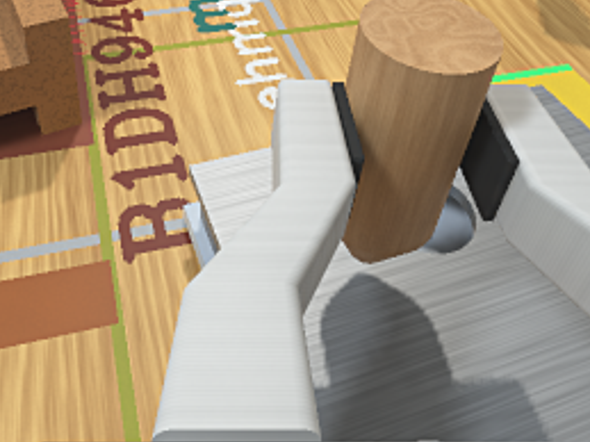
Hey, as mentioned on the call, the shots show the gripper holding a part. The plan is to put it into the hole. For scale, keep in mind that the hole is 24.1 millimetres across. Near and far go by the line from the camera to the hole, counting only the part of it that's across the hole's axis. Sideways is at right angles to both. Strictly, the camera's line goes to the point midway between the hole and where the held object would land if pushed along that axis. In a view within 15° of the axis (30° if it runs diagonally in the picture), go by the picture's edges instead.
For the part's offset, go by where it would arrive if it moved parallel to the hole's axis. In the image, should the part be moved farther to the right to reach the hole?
Yes

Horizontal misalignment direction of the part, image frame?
left

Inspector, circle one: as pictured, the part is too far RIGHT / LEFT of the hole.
Left

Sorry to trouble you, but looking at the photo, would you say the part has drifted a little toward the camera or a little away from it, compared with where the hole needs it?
toward

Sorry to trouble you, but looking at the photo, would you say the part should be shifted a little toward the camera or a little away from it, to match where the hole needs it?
away

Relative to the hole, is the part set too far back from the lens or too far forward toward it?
Too far forward toward the lens, 22 mm.
